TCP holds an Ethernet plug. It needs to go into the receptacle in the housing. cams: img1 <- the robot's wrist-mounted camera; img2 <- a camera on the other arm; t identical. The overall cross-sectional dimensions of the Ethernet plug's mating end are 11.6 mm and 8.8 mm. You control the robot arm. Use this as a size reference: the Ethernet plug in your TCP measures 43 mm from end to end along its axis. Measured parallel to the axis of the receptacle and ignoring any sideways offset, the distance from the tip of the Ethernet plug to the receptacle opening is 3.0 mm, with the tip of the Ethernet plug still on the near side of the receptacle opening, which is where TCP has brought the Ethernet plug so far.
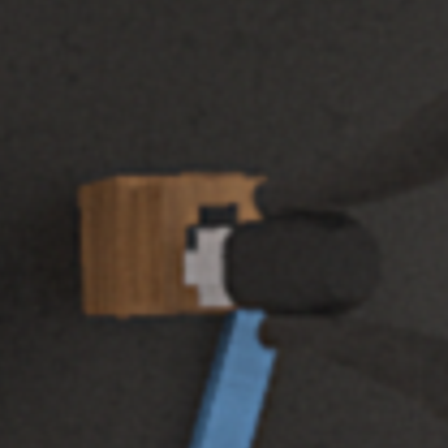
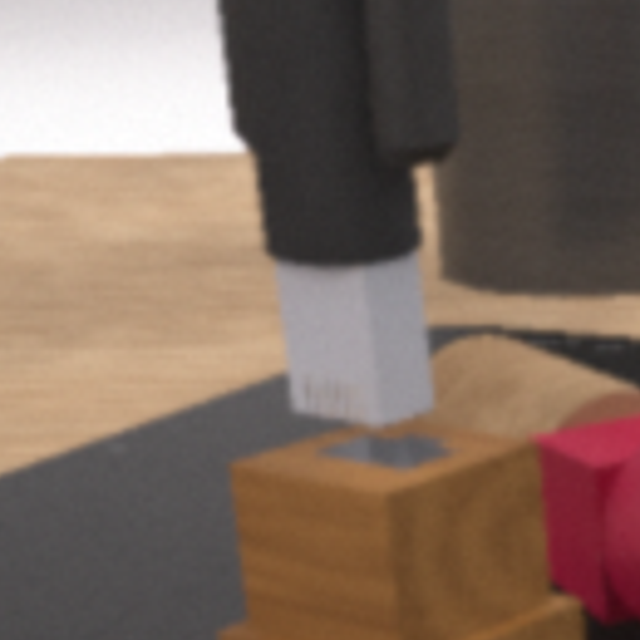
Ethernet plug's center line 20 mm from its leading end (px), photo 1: (272, 265)
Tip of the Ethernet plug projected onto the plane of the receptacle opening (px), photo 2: (367, 442)
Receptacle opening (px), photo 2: (385, 452)
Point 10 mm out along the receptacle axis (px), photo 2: (375, 346)
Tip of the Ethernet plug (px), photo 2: (364, 411)
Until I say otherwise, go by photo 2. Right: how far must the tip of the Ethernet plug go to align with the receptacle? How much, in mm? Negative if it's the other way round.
+1.6
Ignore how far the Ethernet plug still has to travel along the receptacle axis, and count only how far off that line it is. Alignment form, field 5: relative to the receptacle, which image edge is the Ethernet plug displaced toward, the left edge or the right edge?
Left edge
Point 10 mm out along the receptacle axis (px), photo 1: (243, 239)
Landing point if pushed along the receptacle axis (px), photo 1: (210, 267)
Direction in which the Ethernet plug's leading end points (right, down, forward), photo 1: [-0.24, -0.01, 0.97]
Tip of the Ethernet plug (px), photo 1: (217, 267)
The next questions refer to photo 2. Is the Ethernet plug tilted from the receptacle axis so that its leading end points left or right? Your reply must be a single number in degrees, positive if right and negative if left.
+1
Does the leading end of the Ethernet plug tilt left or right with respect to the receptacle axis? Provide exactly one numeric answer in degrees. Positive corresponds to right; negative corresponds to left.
+1
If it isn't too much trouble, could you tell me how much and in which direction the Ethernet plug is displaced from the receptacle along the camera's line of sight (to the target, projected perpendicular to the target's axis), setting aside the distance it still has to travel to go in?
4.3 mm away from the camera
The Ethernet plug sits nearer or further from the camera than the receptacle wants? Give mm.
Further, 4.3 mm.
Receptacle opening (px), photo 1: (219, 241)
